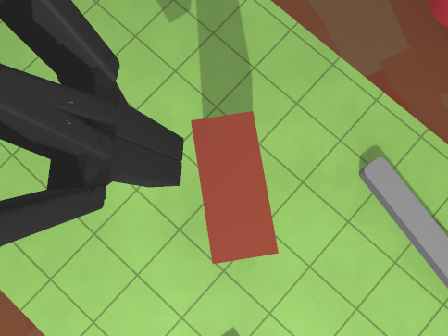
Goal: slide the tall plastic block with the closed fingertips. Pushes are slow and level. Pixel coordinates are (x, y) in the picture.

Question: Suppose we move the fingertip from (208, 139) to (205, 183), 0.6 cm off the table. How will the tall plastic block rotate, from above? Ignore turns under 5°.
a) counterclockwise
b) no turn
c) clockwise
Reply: a
